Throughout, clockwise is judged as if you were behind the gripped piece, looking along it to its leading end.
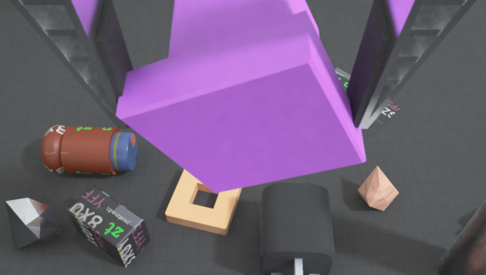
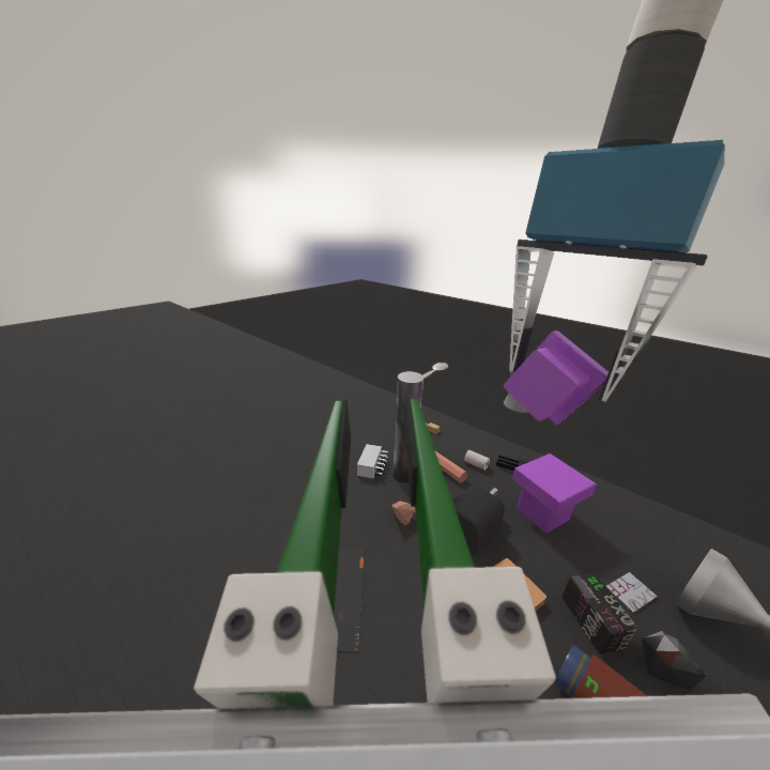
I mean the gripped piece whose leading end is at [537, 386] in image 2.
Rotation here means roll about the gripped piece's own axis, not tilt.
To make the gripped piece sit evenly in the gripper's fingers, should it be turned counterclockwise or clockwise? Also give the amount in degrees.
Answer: 26° clockwise
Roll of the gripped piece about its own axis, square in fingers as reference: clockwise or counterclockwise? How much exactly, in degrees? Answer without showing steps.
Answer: 26° counterclockwise
